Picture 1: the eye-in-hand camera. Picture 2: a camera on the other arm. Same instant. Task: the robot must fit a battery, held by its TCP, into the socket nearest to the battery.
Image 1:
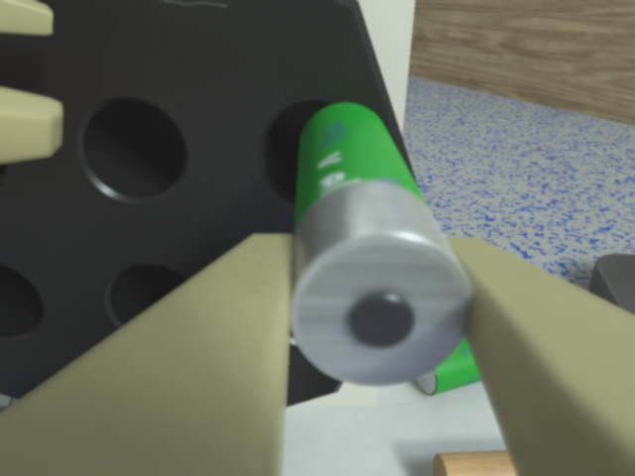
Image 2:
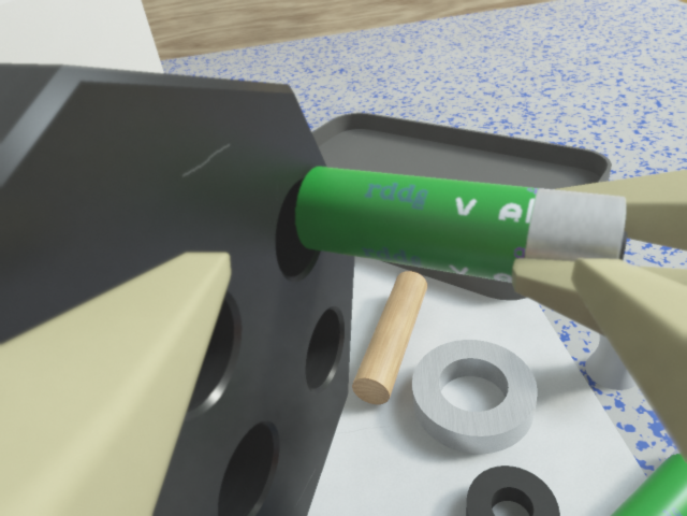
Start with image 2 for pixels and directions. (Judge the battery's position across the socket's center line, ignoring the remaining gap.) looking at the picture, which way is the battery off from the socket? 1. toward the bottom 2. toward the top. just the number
2

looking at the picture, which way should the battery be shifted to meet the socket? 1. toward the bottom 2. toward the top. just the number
1

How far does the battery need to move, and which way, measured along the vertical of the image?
6.0 mm toward the bottom

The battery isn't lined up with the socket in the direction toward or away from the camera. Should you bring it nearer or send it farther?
Nearer

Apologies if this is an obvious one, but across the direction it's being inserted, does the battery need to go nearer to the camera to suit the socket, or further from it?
nearer

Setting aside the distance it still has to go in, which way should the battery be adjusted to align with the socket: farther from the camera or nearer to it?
Nearer
